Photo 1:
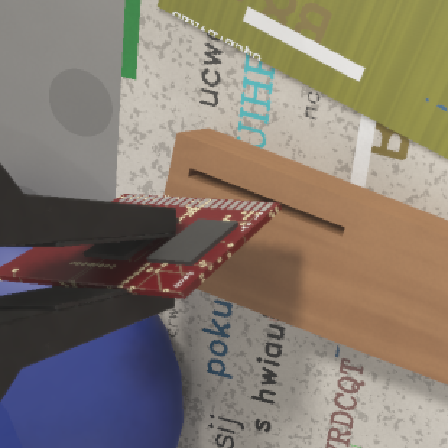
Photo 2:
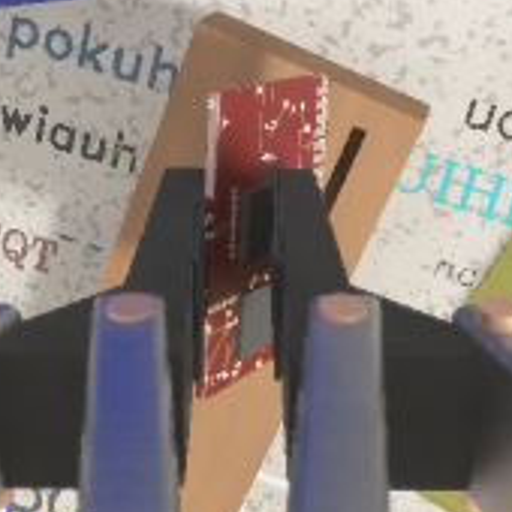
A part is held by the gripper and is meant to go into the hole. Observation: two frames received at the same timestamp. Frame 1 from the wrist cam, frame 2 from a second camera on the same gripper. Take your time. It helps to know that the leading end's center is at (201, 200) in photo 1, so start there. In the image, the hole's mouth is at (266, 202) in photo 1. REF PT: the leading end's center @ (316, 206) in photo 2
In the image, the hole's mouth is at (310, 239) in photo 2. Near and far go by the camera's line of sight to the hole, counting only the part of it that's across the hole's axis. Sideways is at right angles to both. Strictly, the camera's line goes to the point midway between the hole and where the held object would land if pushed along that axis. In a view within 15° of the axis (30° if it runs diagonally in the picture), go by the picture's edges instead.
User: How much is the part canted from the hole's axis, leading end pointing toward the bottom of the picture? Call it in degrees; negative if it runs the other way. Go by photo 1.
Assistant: -13

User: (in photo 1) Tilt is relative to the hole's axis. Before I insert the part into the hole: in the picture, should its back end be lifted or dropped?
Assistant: Lifted

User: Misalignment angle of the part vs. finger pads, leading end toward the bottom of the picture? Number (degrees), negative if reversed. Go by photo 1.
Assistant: -30

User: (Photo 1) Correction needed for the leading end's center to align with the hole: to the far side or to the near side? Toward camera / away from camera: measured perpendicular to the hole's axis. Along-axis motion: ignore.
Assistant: near side

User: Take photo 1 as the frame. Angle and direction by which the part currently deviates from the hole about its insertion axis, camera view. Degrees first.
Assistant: 21° counterclockwise

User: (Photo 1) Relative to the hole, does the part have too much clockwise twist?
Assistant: No.

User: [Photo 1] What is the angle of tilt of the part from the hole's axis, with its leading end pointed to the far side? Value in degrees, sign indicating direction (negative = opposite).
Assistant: -12

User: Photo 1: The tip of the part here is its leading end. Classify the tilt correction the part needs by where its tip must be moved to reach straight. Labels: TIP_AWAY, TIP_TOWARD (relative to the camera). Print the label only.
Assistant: TIP_AWAY

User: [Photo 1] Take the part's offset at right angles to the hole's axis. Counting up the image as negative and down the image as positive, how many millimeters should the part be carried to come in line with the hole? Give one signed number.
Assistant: +5.8 mm
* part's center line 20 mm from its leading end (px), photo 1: (132, 250)
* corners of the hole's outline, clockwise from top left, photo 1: (190, 167), (345, 227), (342, 236), (188, 176)
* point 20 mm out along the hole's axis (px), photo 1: (216, 223)
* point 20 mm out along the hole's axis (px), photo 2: (284, 286)
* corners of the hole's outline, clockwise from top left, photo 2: (353, 125), (367, 131), (270, 343), (257, 337)
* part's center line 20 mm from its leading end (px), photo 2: (250, 232)
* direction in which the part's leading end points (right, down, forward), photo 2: [0.51, -0.15, 0.85]
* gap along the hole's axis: 10.5 mm
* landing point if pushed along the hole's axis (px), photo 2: (328, 186)
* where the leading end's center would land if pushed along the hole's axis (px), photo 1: (229, 191)
